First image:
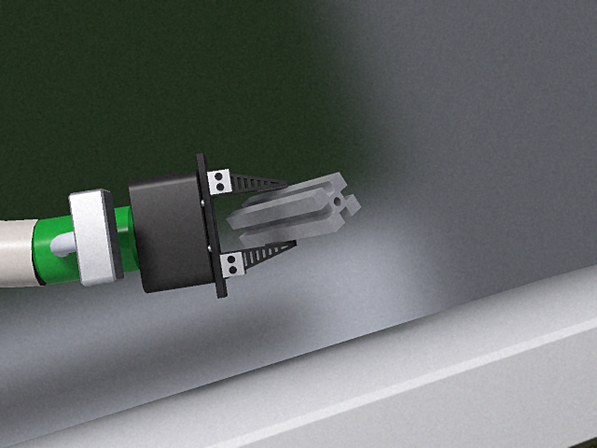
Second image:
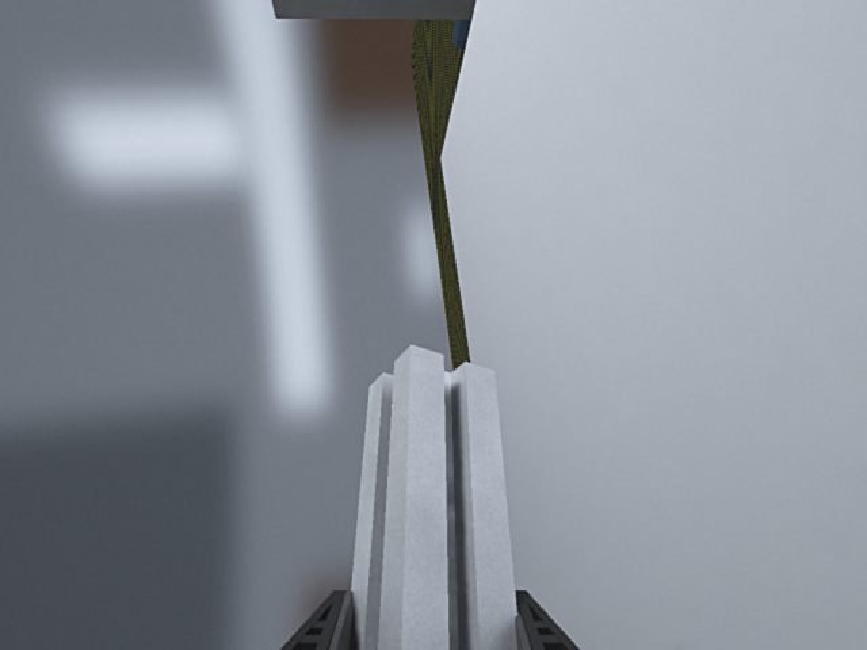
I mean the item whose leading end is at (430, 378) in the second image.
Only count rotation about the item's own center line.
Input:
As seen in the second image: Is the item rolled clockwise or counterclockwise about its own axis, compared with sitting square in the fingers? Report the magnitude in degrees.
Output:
Clockwise, 30°

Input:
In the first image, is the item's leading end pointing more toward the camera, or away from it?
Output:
Toward

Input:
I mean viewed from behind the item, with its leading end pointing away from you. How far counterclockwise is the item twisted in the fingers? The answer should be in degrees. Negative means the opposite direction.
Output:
-30
